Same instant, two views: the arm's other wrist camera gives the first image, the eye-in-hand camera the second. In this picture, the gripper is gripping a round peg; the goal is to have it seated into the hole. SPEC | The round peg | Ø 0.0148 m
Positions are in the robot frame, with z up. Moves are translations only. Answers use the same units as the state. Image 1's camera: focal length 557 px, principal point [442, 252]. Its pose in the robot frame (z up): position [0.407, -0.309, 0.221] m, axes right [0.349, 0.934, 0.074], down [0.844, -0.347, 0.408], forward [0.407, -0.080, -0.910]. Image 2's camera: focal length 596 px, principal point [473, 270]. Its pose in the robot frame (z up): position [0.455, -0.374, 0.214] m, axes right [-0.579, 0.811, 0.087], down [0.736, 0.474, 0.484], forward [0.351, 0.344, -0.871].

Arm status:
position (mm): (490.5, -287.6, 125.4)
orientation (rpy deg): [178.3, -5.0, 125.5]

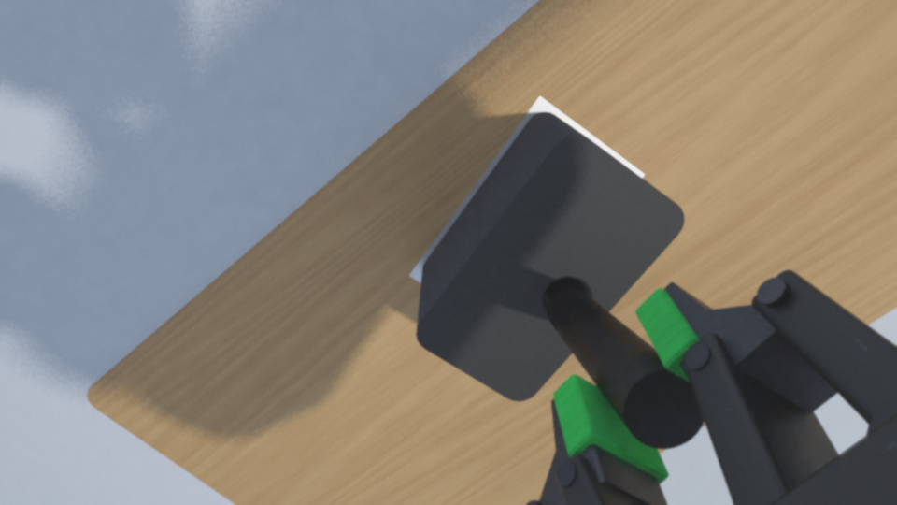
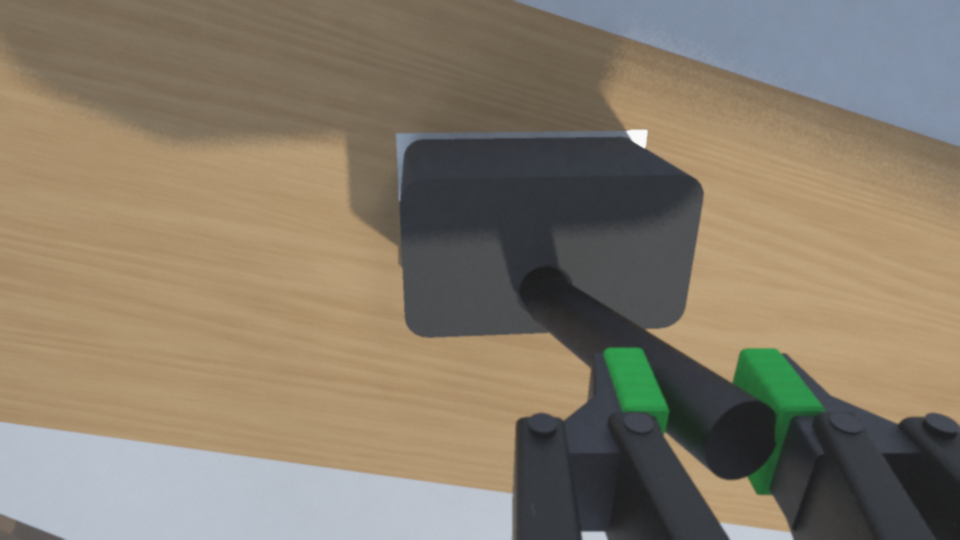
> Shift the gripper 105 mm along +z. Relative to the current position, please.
(0.0, 0.0, 105.0)
